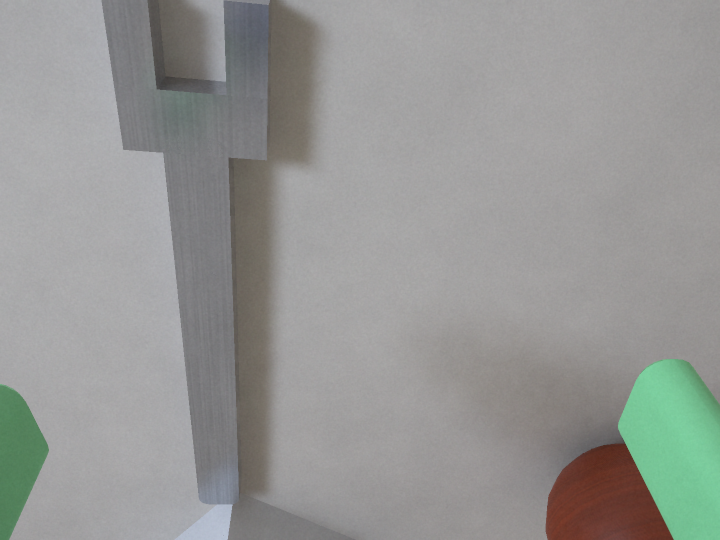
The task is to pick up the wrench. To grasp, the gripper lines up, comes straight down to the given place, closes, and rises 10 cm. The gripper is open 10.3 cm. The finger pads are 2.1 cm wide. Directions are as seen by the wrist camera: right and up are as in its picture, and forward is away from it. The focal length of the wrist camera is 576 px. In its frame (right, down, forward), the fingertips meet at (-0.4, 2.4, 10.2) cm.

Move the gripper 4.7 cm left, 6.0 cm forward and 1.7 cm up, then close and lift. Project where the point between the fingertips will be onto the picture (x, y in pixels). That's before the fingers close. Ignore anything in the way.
(180, 295)

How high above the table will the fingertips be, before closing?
1.7 cm

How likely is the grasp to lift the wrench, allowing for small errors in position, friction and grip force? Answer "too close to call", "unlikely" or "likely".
unlikely
